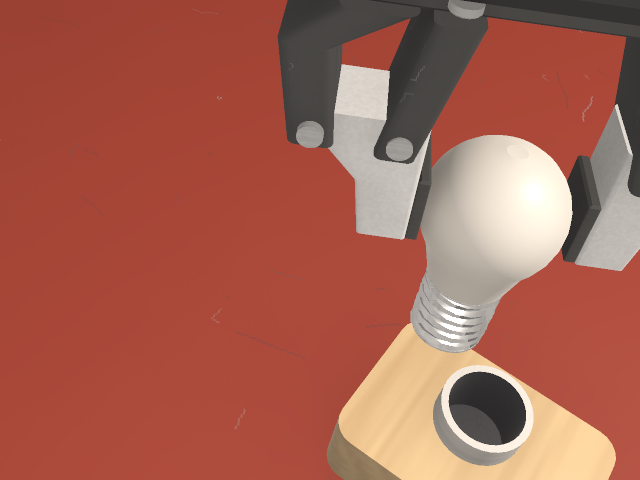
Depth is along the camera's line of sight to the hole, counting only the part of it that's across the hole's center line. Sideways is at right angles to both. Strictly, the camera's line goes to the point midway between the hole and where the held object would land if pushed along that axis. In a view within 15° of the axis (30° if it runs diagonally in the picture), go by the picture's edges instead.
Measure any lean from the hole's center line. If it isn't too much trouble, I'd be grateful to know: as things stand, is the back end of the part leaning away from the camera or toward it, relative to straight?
Away
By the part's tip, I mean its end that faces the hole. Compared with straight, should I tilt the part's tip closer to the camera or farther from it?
Farther from the camera.
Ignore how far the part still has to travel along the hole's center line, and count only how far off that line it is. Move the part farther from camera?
No
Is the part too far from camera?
Yes
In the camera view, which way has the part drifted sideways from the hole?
To the left
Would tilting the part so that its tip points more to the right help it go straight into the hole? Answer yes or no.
no
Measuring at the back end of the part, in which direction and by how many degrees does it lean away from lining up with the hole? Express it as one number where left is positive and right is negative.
+3°
